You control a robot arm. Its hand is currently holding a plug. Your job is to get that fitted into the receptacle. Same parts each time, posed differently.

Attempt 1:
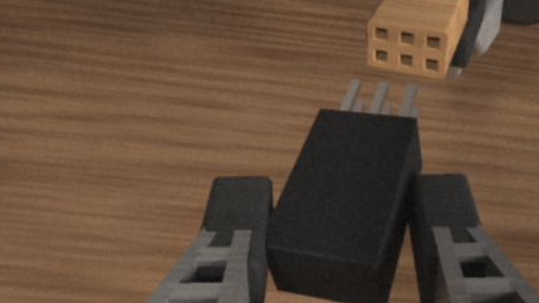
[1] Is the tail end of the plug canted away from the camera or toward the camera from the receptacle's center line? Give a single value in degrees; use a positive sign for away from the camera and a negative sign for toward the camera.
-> 5
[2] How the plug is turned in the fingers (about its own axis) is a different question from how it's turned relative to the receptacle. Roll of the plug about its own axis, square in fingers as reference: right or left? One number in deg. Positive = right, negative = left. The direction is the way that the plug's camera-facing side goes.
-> -10
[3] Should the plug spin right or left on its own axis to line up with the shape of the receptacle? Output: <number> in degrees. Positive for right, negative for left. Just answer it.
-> 5
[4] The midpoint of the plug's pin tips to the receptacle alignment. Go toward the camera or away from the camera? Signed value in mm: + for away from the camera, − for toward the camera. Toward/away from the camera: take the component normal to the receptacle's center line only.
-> -1.7
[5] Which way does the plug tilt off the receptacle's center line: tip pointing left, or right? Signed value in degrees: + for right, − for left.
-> -6
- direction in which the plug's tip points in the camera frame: [0.27, -0.60, 0.75]
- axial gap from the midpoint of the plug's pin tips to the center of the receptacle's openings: 12.6 mm

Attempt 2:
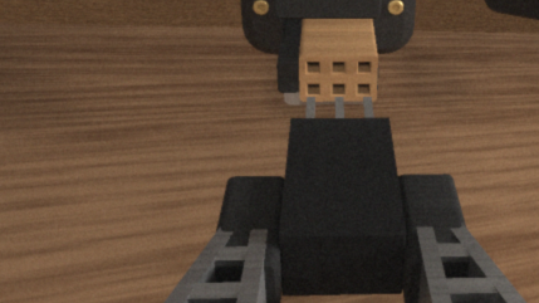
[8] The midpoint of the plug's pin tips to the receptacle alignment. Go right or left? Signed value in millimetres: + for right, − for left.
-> 0.0
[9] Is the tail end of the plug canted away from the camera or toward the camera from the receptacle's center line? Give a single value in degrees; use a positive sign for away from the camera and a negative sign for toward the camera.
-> 0
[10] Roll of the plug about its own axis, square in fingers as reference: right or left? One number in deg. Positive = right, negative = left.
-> 0
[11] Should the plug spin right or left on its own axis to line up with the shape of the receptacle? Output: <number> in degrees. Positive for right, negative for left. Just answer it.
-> 0
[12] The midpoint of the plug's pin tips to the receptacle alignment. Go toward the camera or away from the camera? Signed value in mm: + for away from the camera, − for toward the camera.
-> 0.0
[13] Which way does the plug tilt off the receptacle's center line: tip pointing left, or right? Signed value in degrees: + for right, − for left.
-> 0
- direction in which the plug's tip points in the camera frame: [-0.04, -0.44, 0.90]
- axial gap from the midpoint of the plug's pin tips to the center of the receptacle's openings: 11.9 mm

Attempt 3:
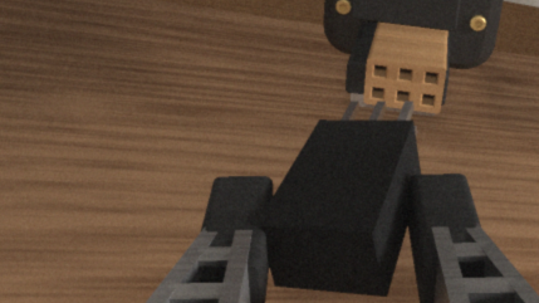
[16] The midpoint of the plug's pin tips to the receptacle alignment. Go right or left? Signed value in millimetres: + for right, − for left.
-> 2.7
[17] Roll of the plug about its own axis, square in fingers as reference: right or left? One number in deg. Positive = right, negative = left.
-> -11
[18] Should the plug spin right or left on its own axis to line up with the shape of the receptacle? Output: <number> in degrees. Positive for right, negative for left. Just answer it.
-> 14
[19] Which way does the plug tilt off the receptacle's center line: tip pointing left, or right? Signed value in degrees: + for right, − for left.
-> 7
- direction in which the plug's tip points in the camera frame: [0.27, -0.40, 0.88]
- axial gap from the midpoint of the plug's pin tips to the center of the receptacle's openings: 11.8 mm

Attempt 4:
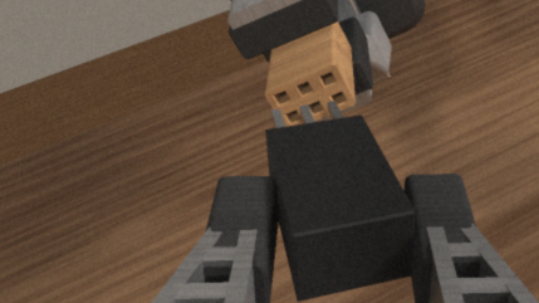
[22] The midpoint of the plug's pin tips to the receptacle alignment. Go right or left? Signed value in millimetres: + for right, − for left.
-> 1.0
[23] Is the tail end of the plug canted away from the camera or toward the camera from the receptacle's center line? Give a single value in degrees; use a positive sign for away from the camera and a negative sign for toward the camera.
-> -6
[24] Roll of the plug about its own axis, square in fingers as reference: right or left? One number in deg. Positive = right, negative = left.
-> -2
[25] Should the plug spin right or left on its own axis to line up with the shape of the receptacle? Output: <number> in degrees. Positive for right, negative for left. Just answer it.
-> -24
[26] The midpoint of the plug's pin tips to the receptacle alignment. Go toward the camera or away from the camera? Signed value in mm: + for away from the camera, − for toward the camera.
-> 2.4
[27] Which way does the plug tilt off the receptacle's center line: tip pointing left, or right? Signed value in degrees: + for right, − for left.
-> -12
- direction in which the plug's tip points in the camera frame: [-0.26, -0.37, 0.89]
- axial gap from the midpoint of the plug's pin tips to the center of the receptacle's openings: 10.9 mm

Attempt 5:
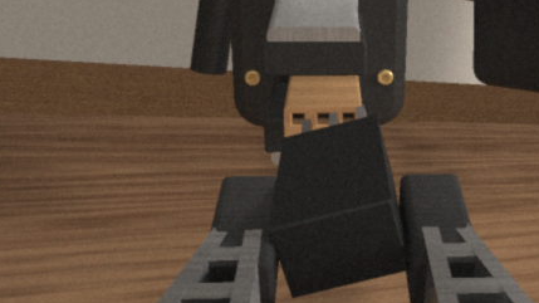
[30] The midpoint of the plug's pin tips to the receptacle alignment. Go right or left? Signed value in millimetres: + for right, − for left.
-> -2.8
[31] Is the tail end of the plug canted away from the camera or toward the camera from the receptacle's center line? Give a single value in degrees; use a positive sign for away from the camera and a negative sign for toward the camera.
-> 0
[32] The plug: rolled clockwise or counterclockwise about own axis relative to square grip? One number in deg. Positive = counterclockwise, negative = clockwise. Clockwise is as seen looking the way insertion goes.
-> 15
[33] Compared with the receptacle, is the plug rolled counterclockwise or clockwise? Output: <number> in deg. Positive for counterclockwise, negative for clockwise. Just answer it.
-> 15
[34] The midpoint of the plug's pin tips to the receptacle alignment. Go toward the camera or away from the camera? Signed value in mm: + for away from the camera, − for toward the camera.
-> 5.0
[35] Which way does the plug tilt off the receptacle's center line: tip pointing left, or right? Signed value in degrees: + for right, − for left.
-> 0
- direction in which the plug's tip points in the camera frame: [-0.04, -0.29, 0.96]
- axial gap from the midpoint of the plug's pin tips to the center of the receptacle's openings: 9.3 mm

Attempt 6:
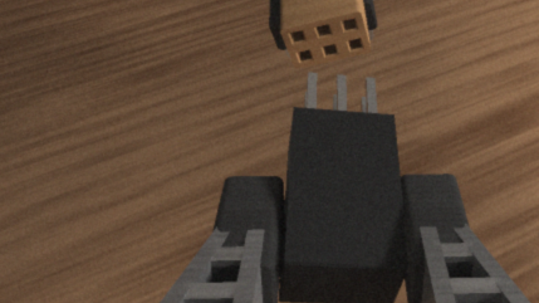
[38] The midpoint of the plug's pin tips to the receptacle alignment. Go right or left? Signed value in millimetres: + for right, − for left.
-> -1.5
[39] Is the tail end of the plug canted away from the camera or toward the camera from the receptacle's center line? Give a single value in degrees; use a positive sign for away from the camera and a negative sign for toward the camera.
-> 3
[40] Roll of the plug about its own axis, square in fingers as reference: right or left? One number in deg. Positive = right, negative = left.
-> 7
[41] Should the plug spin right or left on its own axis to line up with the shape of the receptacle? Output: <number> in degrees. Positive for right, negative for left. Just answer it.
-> -21
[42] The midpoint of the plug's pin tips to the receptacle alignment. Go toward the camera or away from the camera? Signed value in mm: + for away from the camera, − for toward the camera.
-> -0.4
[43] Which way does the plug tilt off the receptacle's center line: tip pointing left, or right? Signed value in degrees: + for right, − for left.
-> 4
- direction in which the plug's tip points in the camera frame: [-0.03, -0.67, 0.74]
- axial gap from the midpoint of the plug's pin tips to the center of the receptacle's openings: 12.6 mm

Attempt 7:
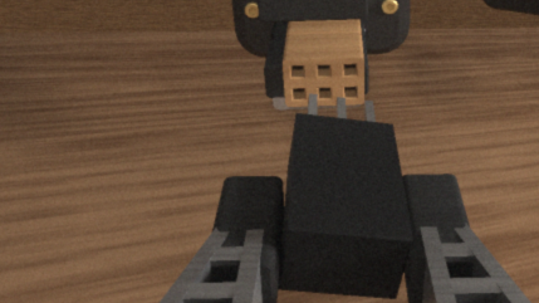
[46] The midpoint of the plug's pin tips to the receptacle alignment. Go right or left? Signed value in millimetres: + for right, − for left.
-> -2.7
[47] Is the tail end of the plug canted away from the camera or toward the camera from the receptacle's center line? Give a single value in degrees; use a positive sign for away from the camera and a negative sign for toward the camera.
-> 0
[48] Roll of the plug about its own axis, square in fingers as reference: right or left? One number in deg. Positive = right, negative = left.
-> 9
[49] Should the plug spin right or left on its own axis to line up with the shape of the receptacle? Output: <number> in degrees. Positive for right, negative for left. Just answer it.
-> -11
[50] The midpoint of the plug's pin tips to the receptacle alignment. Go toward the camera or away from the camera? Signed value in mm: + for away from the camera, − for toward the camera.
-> -1.2
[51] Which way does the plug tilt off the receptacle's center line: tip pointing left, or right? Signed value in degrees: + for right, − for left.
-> -1
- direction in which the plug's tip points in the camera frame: [-0.05, -0.44, 0.90]
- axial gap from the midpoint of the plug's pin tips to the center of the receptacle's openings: 8.7 mm
